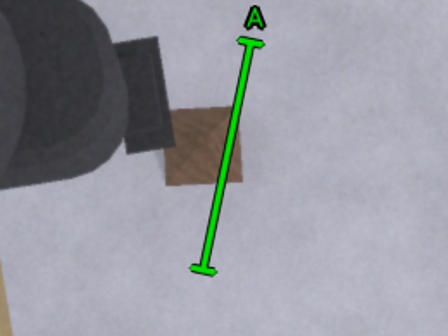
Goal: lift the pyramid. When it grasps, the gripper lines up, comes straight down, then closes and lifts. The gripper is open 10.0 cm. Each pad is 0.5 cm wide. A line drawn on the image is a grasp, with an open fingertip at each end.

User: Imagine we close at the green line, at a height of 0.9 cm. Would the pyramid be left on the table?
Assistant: Yes
